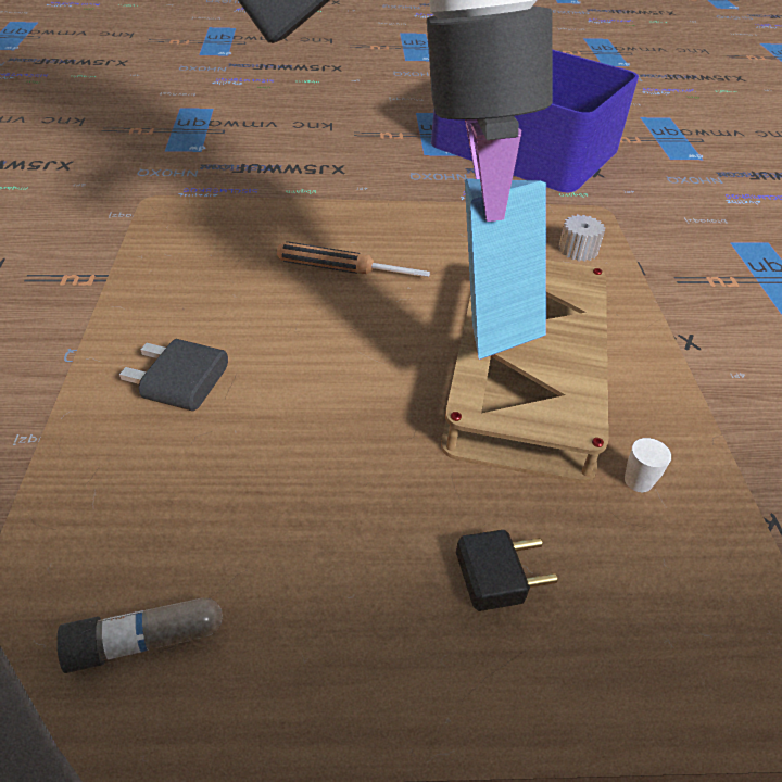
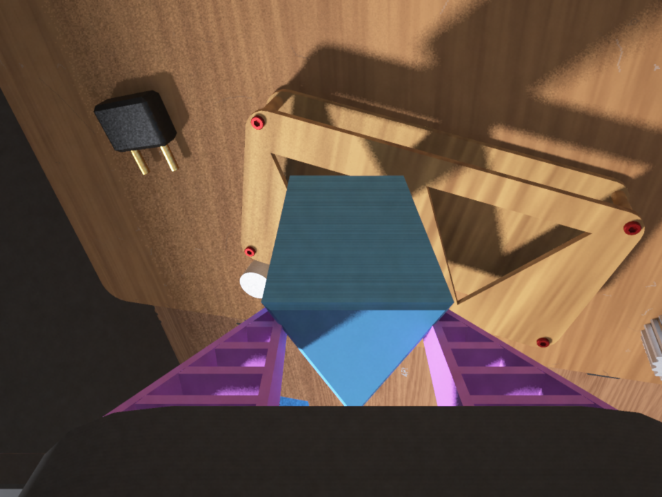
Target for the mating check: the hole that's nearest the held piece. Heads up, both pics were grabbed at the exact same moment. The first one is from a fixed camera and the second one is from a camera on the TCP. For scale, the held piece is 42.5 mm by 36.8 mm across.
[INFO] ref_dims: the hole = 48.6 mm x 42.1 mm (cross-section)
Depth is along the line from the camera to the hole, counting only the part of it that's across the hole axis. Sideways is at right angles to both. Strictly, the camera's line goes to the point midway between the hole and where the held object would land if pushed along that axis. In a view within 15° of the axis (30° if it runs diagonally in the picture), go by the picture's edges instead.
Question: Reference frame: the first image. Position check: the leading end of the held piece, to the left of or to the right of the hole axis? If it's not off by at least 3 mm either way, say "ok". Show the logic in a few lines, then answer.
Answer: Leading end at (498, 340), hole at (512, 385)
Gap along the axis ≈ 17.2 mm
Pushed straight in, it lands at (493, 364)
Its miss has a component of 22.9 px to the left
Scale that way ≈ 1.88 px/mm
Offset = 22.9 / 1.88 = 12.2 mm
=> Left

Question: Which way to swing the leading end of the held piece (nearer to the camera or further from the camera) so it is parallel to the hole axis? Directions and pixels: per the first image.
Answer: Further

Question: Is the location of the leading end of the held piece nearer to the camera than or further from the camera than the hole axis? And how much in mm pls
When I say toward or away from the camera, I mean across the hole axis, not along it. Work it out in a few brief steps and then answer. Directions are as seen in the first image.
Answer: The first image: leading end at (498, 340), hole at (512, 385)
The second image: leading end at (346, 204), hole at (319, 195)
Let g be the gap along the axis, d the offset away from the first image's camera, and s the offset to the right in the first image
s ≈ -12.2 mm
In the first image it looks 21.6 mm out along the axis: 0.73 g + 0.68 d + 0.01 s = 21.6
In the second image it looks 10.6 mm across the axis (right is positive): 0.98 d + 0.21 s = 10.6
Solving: g = 17.2 mm, d = 13.4 mm
=> Further, 13.4 mm

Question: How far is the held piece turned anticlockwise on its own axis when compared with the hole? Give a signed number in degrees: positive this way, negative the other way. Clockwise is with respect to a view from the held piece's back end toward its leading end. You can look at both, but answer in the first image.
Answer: 11

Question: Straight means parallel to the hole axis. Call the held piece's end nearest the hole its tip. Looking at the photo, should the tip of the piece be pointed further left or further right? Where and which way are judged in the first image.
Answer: It should be pointed further left.

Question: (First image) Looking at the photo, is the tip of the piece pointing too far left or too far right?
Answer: It's pointing too far right.
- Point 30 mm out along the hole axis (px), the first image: (522, 343)
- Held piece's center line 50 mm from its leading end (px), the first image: (495, 249)
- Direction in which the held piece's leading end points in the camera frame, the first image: [0.11, 0.87, 0.49]
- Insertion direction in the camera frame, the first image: [-0.05, 0.71, 0.70]
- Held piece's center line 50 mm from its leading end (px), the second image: (351, 274)
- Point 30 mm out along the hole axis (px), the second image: (298, 235)
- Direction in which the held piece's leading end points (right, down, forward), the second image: [0.00, -0.49, 0.87]
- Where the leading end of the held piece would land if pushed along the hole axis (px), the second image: (355, 182)
